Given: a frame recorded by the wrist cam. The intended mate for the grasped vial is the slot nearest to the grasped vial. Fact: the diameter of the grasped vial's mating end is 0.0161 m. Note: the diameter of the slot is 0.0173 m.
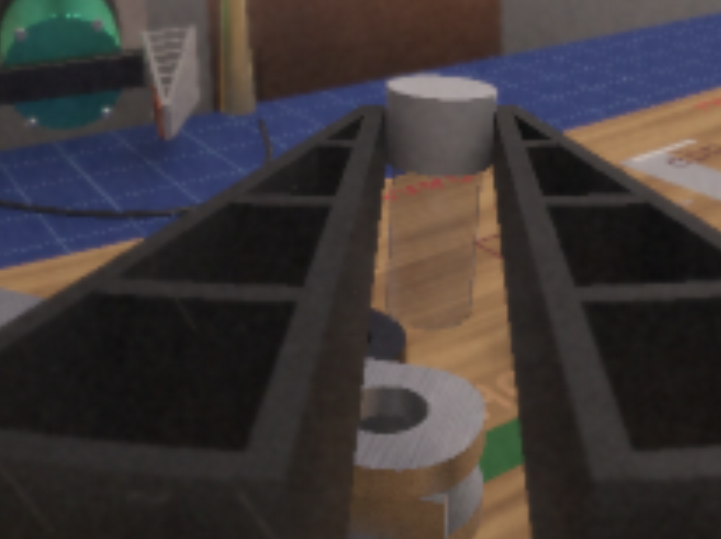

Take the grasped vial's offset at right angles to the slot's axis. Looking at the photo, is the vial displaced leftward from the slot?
No
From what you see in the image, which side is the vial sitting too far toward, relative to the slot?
The right
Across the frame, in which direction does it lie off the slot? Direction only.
right
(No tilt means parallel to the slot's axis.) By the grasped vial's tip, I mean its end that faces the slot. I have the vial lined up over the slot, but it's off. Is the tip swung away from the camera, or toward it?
Toward the camera.
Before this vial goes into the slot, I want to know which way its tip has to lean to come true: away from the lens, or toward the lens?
Away from the lens
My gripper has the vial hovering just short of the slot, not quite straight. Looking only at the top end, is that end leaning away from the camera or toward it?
Away from the camera.
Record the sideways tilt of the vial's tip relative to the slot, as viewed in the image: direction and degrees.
Left, 3°
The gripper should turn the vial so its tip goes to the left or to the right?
So the tip goes to the right.
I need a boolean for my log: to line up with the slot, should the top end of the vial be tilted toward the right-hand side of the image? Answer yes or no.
no
